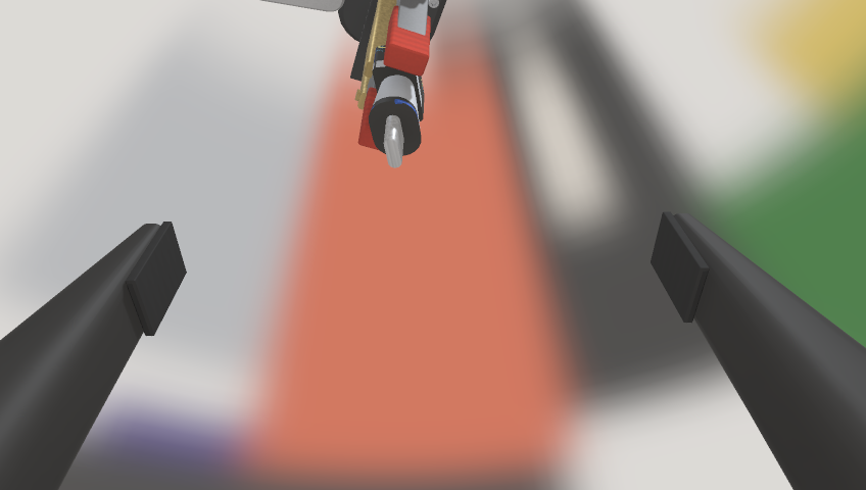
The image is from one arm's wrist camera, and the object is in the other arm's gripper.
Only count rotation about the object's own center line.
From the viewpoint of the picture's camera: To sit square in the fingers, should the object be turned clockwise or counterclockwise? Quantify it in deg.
clockwise, 26.3°

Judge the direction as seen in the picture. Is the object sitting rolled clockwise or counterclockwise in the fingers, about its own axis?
counterclockwise
